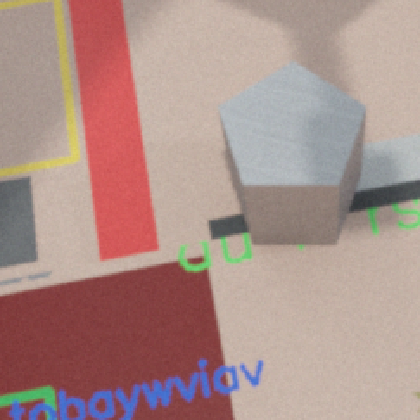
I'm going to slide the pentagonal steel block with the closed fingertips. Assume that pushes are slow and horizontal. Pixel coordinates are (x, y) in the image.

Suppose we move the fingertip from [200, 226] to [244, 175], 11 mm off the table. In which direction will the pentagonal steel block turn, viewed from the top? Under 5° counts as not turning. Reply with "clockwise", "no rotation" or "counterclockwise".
clockwise
